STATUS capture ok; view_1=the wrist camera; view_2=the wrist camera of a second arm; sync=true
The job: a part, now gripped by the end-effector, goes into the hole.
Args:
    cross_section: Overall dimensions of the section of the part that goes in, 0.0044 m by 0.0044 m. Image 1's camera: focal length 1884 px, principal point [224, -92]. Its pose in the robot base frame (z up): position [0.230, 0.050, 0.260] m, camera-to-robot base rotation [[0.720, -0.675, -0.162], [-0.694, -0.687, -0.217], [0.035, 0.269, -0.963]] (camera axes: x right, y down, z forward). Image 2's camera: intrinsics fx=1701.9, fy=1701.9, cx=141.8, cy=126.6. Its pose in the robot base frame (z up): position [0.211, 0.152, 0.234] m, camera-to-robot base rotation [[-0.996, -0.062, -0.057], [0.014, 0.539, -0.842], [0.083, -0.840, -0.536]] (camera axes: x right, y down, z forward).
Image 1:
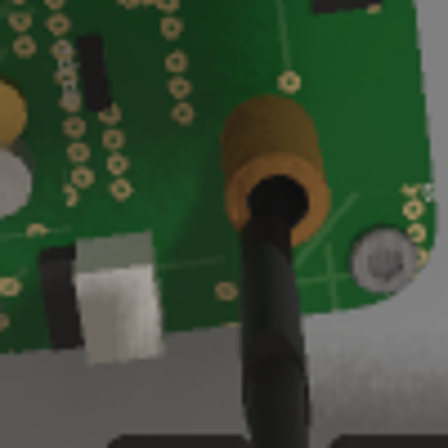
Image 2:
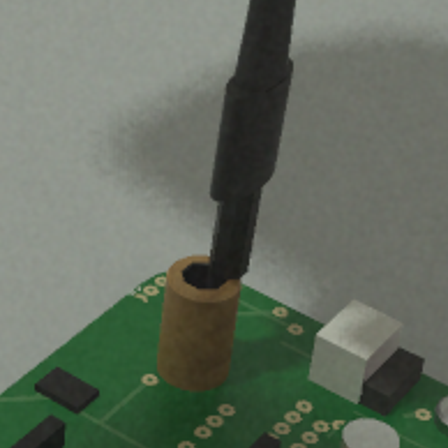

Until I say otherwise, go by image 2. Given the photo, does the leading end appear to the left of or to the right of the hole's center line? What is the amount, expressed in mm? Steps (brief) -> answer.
Leading end at [227, 268], hole at [204, 275]
Gap along the axis ≈ 0.2 mm
Pushed straight in, it lands at [227, 270]
Its miss has a component of 22.2 px right
Scale that way ≈ 8.57 px/mm
Offset = 22.2 / 8.57 = 2.6 mm
=> Right, 2.6 mm
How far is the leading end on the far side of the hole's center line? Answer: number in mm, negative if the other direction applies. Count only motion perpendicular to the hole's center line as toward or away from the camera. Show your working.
Image 2: leading end at [227, 268], hole at [204, 275]
Image 1: leading end at [265, 236], hole at [278, 203]
Let g be the gap along the axis, d the offset away from image 2's camera, and s the offset to the right in image 2
s ≈ 2.6 mm
In image 2 it looks 1.2 mm out along the axis: 0.8 g + 0.6 d = 1.2
In image 1 it looks 2.6 mm out along the axis: 0.42 g + 0.8 d + 0.43 s = 2.6
Solving: g = 0.2 mm, d = 1.8 mm
=> 1.8
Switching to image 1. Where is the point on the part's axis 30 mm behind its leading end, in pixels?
[278, 426]
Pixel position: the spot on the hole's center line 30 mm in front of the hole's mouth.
[305, 385]
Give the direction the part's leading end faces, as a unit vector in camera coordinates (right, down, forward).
[-0.01, -0.27, 0.96]
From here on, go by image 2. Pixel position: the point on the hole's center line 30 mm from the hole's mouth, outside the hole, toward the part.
[233, 53]
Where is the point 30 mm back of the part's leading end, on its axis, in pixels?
[264, 50]
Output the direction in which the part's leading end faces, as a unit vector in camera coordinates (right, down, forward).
[-0.10, 0.83, 0.55]
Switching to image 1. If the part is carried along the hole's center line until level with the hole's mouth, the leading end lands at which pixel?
[265, 235]
